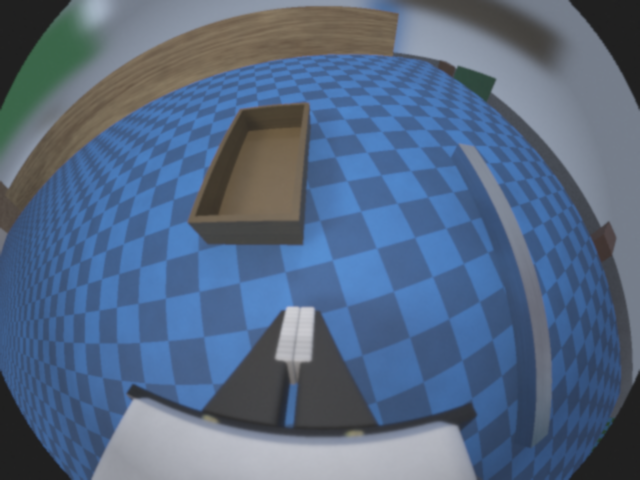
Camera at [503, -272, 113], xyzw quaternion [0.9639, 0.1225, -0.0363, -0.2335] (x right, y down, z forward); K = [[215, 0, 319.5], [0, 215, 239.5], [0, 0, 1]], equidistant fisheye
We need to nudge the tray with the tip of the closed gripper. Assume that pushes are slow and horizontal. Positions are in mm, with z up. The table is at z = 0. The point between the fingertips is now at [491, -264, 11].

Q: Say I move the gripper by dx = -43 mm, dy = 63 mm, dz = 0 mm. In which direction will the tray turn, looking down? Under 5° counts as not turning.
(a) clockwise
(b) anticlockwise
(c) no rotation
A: c

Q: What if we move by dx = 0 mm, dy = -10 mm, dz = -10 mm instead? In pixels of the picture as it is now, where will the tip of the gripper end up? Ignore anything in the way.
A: [298, 340]

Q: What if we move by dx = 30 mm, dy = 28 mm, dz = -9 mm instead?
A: [370, 285]
